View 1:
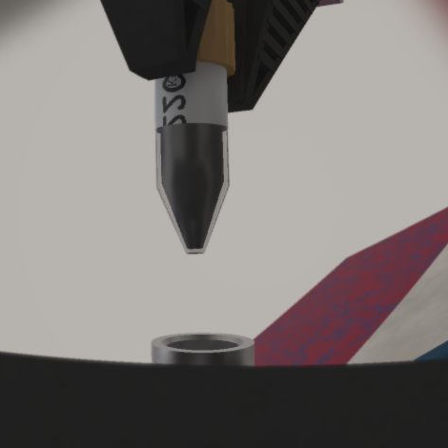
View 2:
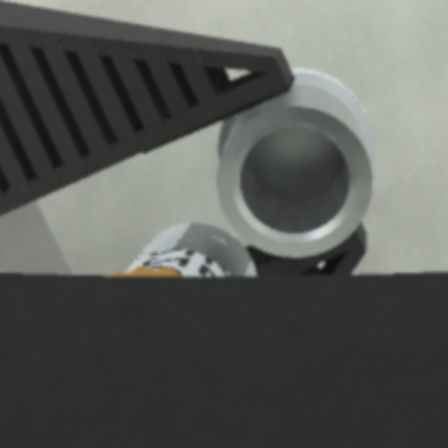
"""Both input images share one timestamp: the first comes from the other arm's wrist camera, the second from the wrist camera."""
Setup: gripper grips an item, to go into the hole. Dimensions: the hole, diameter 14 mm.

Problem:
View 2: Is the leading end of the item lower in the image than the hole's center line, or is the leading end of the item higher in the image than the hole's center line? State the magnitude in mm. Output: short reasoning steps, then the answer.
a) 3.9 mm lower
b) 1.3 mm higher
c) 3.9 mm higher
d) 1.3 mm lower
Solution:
Leading end at [214, 250], hole at [294, 182]
Gap along the axis ≈ 17.0 mm
Pushed straight in, it lands at [224, 212]
Its miss has a component of 30.0 px down in the image
Scale that way ≈ 7.65 px/mm
Offset = 30.0 / 7.65 = 3.9 mm
Final answer: a
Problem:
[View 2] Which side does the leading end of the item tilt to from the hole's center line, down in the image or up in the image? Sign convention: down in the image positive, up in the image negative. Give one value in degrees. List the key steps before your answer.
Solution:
Leading end at [214, 250]
10 mm back along its center line: [198, 277]
If it were straight, that would be at [206, 277]
The difference has a component of 0.0 px up in the image
At about 9.12 px/mm, that's 0.0 / 9.12 = 0.0 mm
Its rear end leans asin(0.0 / 10) = 0° that way
Final answer: 0
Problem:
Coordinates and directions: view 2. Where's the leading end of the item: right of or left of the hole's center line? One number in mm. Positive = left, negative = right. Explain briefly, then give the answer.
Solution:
Leading end at [214, 250], hole at [294, 182]
Gap along the axis ≈ 17.0 mm
Pushed straight in, it lands at [224, 212]
Its miss has a component of 70.2 px left
Scale that way ≈ 7.95 px/mm
Offset = 70.2 / 7.95 = 8.8 mm
Final answer: 8.8
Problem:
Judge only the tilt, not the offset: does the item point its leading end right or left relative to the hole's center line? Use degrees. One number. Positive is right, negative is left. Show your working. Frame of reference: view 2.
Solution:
Leading end at [214, 250]
10 mm back along its center line: [198, 277]
If it were straight, that would be at [206, 277]
The difference has a component of 7.8 px left
At about 9.71 px/mm, that's 7.8 / 9.71 = 0.8 mm
Its rear end leans asin(0.8 / 10) = 5° that way, so its leading end points right
Final answer: 5
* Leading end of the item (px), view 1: [195, 253]
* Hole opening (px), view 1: [202, 341]
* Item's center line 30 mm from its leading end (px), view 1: [190, 77]
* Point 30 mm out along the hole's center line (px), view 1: [202, 183]
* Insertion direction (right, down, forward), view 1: [0.00, 1.00, -0.08]
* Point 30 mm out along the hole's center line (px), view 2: [292, 250]
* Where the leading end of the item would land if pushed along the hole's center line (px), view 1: [195, 352]
